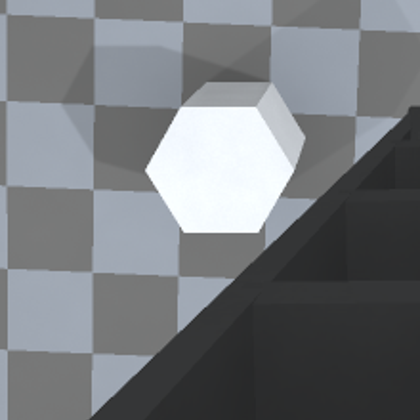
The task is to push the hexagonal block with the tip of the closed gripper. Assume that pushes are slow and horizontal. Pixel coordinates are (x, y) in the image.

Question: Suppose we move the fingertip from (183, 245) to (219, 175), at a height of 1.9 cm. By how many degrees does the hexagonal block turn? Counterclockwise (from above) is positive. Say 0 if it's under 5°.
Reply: 0

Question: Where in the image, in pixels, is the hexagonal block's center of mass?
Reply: (230, 152)
